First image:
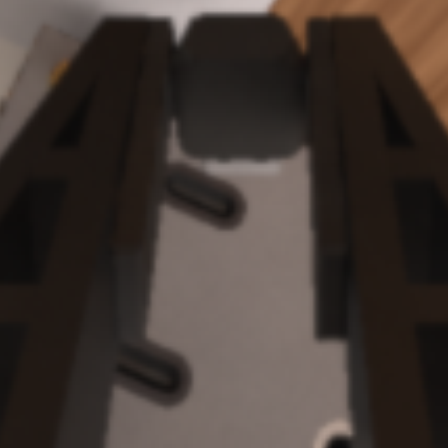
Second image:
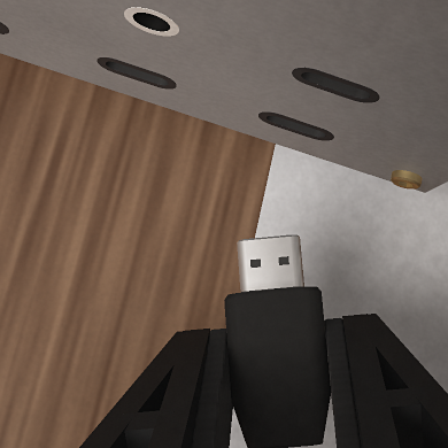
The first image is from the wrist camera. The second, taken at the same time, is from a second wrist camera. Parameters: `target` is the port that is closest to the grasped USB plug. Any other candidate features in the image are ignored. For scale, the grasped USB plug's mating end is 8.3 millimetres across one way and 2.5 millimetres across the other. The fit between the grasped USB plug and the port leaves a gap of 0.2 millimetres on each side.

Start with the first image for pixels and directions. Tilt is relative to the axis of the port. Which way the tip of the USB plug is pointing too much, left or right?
It points too much to the right.
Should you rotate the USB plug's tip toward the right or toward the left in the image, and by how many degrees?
Toward the left, 19°
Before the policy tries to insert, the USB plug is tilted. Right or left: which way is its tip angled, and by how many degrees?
Right, 19 degrees
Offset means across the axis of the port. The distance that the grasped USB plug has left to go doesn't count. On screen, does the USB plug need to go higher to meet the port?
Yes
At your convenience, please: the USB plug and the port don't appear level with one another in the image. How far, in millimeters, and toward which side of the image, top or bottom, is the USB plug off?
Toward the bottom, 2 mm
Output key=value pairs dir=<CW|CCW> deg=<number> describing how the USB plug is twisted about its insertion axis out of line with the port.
dir=CCW deg=17
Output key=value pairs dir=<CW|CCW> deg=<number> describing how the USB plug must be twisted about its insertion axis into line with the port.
dir=CW deg=17
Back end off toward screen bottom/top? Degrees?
Toward screen top, 5°
